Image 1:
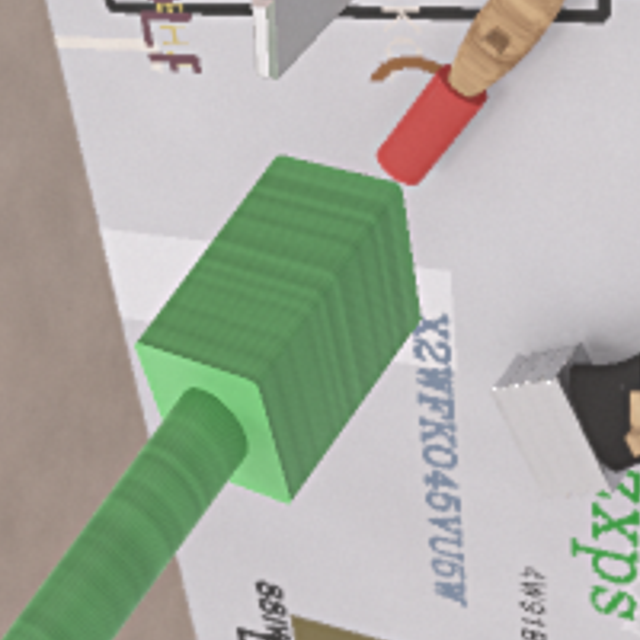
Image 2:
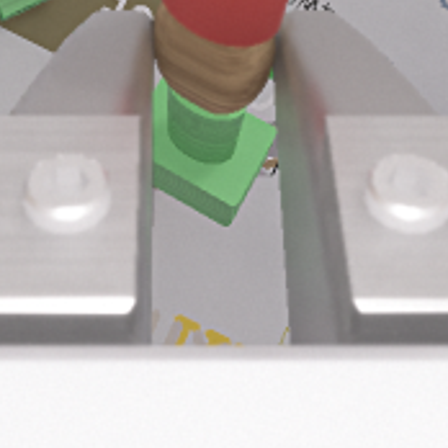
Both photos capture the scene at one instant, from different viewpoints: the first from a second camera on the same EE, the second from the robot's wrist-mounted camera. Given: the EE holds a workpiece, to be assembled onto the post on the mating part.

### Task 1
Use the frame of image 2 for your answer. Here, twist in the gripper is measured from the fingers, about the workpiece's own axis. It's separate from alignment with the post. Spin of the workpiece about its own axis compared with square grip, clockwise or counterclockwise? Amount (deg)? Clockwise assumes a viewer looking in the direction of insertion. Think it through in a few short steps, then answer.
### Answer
Across its leading end, its midline runs from (147, 136) to (247, 193)
Square in the fingers, that would run from (139, 165) to (254, 165)
So it's rolled about 30° clockwise
Final answer: Clockwise, 30°
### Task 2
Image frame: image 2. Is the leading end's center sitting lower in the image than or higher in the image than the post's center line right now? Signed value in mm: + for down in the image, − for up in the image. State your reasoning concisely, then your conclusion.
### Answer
Leading end at (197, 165), post at (293, 139)
Gap along the axis ≈ 7.2 mm
Pushed straight on, it lands at (188, 164)
Its miss has a component of 24.9 px down in the image
Scale that way ≈ 6.47 px/mm
Offset = 24.9 / 6.47 = 3.8 mm
Final answer: 3.8
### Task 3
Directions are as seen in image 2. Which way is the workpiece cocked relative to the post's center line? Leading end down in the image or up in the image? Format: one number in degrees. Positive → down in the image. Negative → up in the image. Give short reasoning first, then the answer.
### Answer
Leading end at (197, 165)
50 mm back along its center line: (207, 85)
If it were straight, that would be at (278, 170)
The difference has a component of 84.6 px up in the image
At about 9.0 px/mm, that's 84.6 / 9.0 = 9.4 mm
Its tail end leans asin(9.4 / 50) = 11° that way, so its leading end points down in the image
Final answer: 11
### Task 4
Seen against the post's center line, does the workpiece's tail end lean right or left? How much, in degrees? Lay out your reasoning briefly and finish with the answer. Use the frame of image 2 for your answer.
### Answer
Leading end at (197, 165)
50 mm back along its center line: (207, 85)
If it were straight, that would be at (278, 170)
The difference has a component of 67.3 px left
At about 8.71 px/mm, that's 67.3 / 8.71 = 7.7 mm
Its tail end leans asin(7.7 / 50) = 9° that way, so its leading end points right
Final answer: Left, 9°
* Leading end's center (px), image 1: (351, 238)
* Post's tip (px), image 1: (261, 42)
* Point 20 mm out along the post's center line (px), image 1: (138, 172)
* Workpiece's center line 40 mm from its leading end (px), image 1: (89, 597)
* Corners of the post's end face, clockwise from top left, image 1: (254, 6), (265, 8), (269, 76), (257, 75)
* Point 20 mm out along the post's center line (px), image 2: (329, 138)
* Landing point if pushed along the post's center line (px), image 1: (390, 191)
